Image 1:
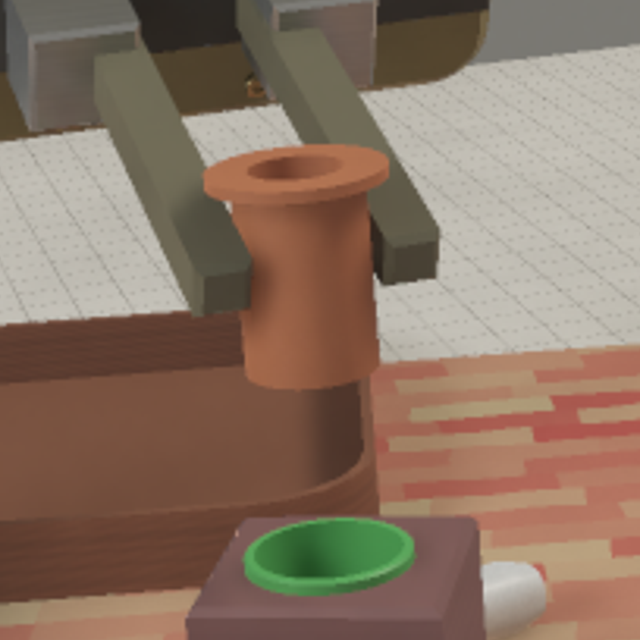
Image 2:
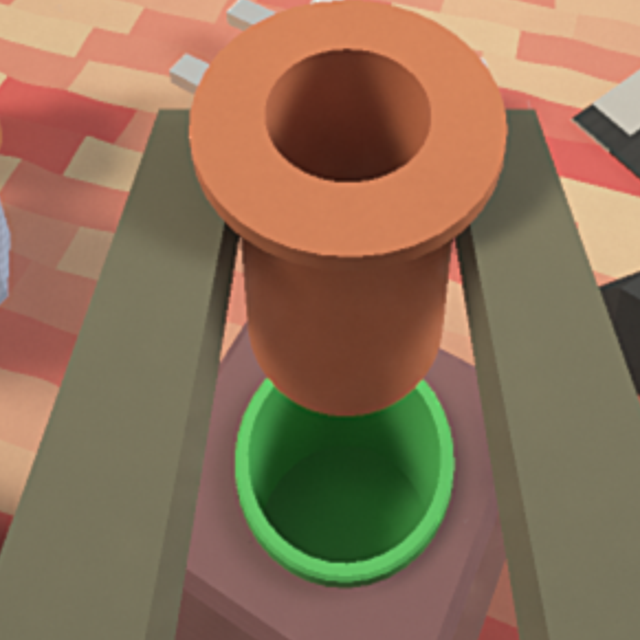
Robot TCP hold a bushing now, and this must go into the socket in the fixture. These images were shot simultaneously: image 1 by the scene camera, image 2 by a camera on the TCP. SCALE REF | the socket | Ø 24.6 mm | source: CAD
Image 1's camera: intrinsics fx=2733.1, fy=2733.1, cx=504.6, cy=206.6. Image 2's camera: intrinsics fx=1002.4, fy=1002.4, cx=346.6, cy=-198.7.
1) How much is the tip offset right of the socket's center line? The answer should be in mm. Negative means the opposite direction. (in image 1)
0
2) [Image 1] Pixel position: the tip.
[313, 367]
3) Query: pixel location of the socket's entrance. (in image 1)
[328, 549]
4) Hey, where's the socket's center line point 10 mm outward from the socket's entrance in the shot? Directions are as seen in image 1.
[324, 491]
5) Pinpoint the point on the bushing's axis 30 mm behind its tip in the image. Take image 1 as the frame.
[297, 186]
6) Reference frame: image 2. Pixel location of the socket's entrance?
[344, 449]
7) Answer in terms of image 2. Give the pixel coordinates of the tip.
[345, 312]
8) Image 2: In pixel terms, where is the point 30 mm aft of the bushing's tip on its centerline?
[347, 132]
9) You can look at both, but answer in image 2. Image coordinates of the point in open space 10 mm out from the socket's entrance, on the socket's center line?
[344, 409]
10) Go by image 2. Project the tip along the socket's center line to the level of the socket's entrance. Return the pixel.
[345, 451]
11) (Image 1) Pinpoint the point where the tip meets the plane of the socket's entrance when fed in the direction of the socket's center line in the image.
[327, 549]
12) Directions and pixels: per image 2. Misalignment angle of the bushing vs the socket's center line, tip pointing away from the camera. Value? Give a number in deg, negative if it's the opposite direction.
0
